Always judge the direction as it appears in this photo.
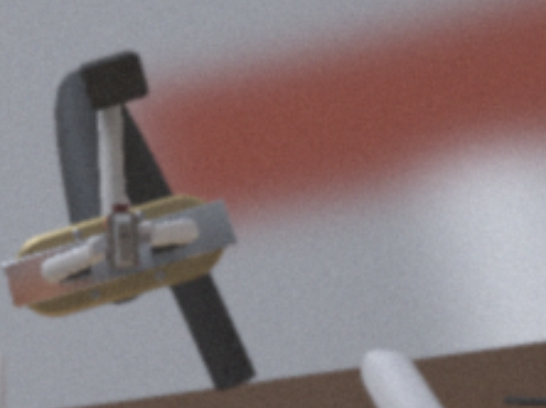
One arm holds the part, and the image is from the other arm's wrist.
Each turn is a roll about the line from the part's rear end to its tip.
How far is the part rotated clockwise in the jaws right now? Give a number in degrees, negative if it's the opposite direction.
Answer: 15
